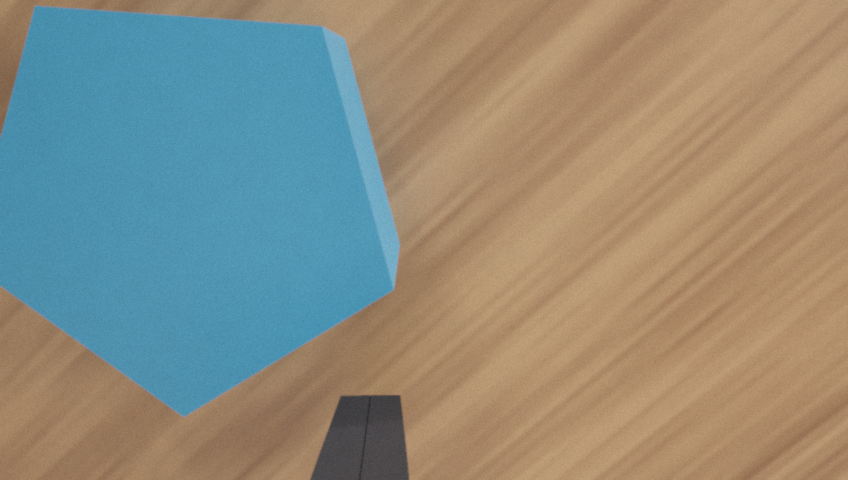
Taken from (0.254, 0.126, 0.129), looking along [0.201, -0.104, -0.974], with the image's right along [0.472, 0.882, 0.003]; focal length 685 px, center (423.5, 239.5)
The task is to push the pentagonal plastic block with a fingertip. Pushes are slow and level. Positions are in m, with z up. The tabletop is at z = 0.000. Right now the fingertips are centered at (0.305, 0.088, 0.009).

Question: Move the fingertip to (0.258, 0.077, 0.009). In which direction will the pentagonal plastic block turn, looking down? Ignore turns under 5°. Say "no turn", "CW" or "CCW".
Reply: CW
